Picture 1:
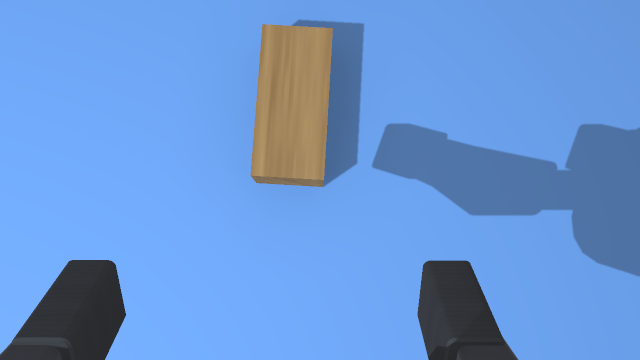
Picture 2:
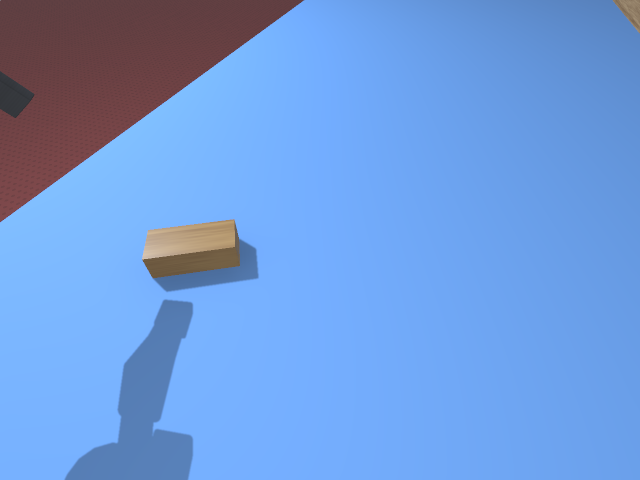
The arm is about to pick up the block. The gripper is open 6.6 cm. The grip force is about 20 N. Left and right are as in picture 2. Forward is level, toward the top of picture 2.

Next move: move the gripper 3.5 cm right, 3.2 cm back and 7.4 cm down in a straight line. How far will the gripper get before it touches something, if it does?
All the way
